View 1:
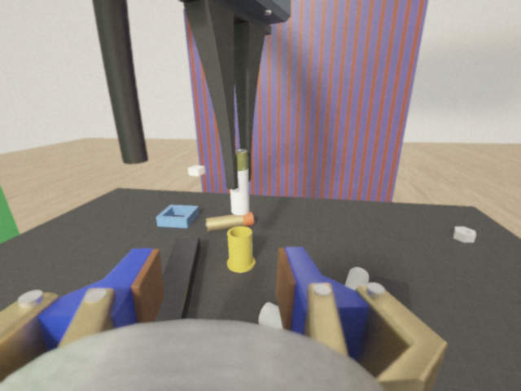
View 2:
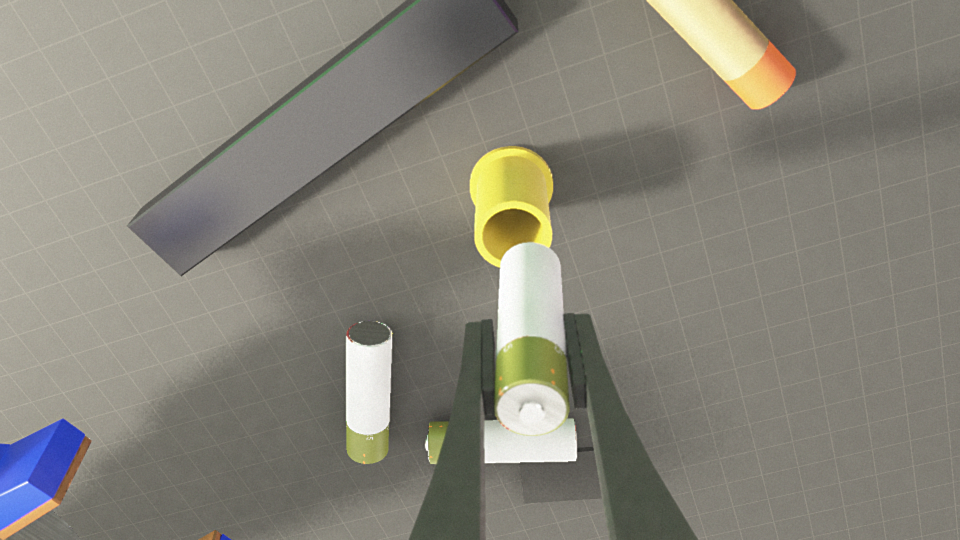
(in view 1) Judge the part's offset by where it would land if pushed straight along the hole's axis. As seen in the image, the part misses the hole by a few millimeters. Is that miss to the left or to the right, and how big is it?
To the right, 1.6 mm
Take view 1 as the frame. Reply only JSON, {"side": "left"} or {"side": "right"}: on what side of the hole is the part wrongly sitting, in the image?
{"side": "right"}
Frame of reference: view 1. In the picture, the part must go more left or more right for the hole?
More left
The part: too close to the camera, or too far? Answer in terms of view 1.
Too far
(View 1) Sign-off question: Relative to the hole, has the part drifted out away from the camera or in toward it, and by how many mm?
Out away from the camera, 3.7 mm
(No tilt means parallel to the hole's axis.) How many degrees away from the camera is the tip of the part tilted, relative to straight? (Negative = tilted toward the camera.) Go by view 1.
2°
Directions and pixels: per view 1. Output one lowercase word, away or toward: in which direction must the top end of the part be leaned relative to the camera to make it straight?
away
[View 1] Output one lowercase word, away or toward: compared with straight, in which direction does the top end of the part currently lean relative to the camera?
toward
